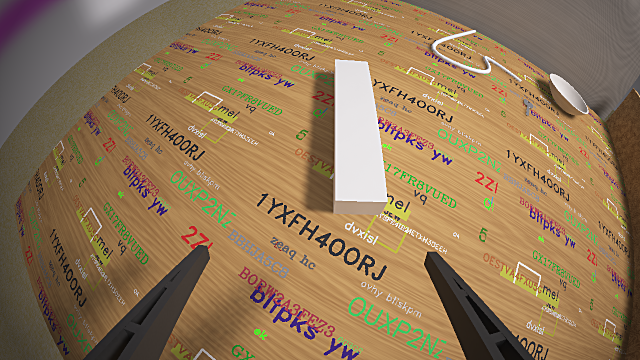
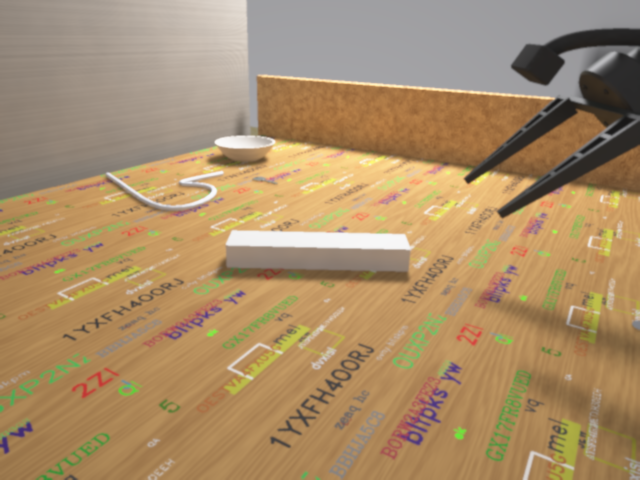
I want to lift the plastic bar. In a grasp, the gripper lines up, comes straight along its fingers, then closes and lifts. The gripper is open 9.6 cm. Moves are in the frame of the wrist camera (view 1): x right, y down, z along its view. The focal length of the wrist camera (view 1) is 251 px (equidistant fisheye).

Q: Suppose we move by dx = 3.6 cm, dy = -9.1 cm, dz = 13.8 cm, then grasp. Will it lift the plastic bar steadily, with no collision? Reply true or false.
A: true

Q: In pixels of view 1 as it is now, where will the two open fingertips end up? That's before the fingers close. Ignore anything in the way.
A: (306, 118) and (402, 123)

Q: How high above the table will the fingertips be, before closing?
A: 1.2 cm
